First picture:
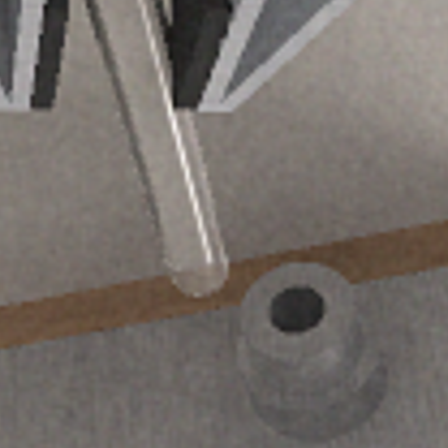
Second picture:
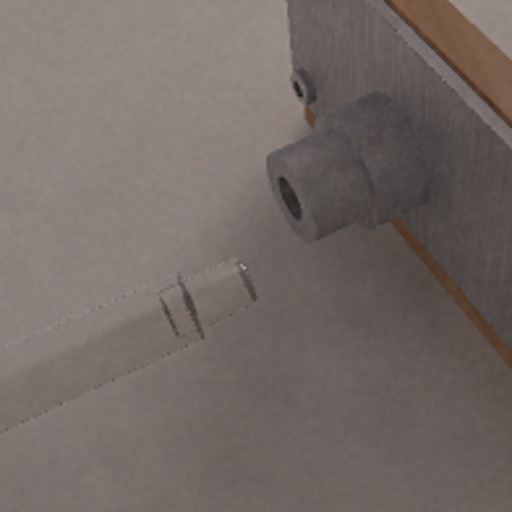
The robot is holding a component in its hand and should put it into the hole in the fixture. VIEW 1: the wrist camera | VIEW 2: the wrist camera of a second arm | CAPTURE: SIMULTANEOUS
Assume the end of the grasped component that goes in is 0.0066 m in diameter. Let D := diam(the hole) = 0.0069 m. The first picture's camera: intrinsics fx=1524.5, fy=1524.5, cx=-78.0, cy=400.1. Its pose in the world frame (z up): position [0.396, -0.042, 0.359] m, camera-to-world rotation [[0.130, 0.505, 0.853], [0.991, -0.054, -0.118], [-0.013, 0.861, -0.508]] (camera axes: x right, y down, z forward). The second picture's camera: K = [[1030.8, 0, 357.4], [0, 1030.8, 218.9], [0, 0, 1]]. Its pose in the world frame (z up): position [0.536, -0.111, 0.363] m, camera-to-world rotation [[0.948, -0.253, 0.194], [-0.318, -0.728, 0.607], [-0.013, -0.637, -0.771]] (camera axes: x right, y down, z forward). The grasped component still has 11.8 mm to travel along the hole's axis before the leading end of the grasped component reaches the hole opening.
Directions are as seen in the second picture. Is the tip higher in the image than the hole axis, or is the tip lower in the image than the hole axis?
Lower

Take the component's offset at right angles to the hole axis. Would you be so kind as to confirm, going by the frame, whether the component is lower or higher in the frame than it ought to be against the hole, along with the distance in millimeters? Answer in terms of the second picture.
Lower, 7 mm

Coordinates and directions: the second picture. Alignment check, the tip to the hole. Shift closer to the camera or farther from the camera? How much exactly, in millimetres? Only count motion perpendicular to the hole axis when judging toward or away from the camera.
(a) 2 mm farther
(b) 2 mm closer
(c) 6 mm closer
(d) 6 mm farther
d

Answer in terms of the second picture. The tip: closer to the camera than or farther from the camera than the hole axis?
Closer

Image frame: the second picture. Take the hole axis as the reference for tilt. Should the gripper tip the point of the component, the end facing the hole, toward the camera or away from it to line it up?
Away from it
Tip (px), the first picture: (199, 274)
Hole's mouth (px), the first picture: (296, 309)
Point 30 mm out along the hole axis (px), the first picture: (254, 161)
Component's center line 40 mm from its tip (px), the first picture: (135, 37)
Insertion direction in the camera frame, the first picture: [0.35, 0.48, 0.81]
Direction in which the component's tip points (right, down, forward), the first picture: [0.30, 0.51, 0.81]
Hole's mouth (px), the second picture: (290, 198)
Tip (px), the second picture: (246, 280)
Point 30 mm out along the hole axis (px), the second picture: (89, 291)
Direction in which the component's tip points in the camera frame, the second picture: [0.88, -0.39, 0.28]
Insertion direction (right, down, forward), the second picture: [0.85, -0.41, 0.32]
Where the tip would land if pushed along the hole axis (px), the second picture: (324, 242)
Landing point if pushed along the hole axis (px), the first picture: (219, 326)

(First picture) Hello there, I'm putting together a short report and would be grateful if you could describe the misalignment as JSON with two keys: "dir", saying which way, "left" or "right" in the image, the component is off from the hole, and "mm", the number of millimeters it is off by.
{"dir": "left", "mm": 10}

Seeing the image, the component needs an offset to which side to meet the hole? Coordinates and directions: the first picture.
The right
